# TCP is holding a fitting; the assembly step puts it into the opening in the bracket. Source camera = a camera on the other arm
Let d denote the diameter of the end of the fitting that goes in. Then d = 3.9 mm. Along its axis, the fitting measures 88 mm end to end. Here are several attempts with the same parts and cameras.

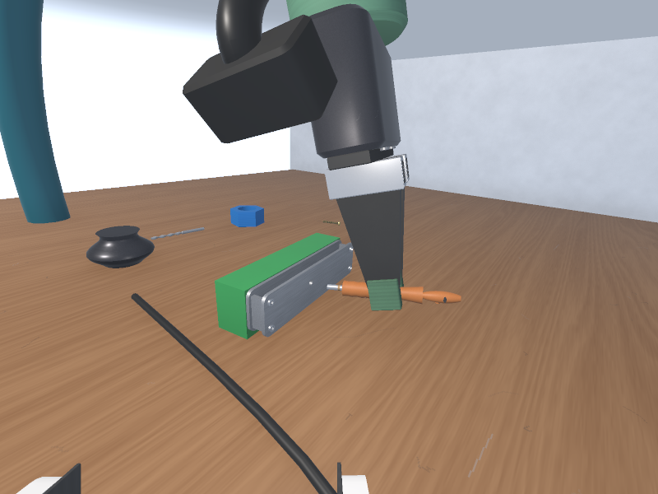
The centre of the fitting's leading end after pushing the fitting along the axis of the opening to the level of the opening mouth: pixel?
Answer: (311, 282)

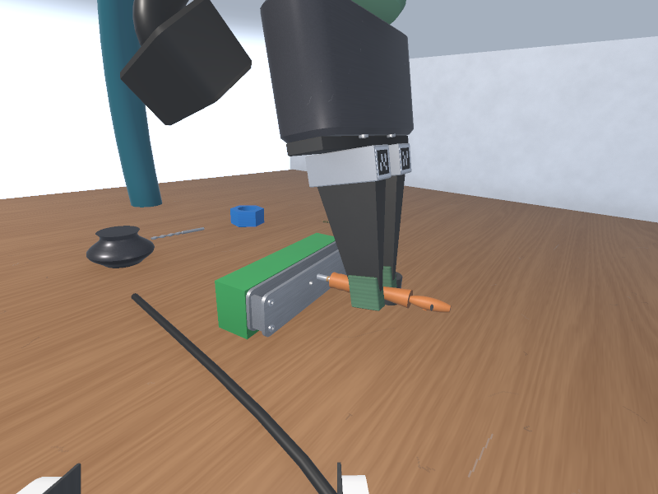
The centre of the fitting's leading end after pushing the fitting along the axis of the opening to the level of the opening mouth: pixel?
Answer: (308, 273)
